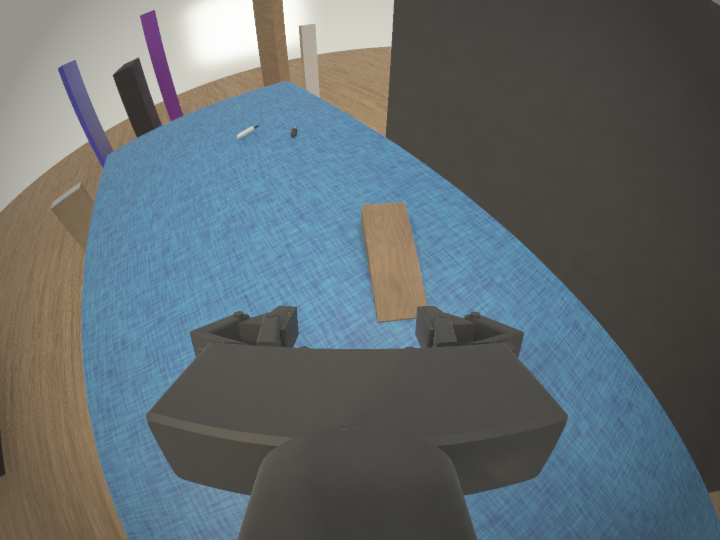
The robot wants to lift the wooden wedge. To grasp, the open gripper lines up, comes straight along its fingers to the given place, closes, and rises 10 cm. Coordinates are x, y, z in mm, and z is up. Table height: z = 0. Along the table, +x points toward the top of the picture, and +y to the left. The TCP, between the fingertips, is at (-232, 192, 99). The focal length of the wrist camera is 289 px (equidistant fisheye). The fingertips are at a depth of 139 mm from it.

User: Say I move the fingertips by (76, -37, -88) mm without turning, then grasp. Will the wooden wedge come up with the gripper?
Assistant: Yes
